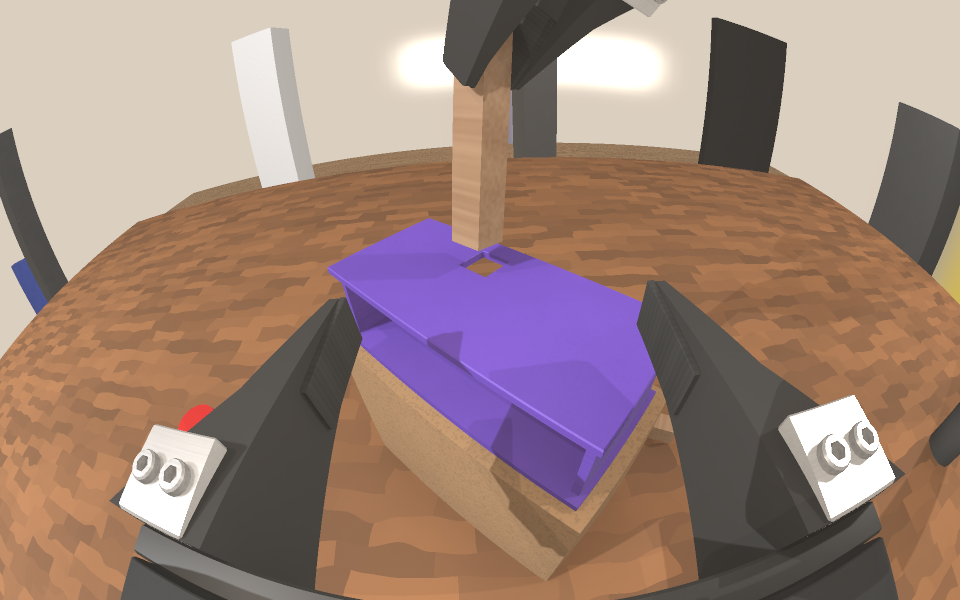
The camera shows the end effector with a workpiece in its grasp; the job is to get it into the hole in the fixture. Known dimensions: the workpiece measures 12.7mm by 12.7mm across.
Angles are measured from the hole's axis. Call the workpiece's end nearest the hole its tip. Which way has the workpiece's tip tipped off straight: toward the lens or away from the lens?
Toward the lens, by 6°.
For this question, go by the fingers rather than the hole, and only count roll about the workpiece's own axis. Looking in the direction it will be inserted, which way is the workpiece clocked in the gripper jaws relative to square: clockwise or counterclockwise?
Counterclockwise
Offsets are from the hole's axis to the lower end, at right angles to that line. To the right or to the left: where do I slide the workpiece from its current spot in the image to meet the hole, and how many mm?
To the right, 2.0 mm
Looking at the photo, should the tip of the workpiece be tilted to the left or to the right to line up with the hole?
To the right.
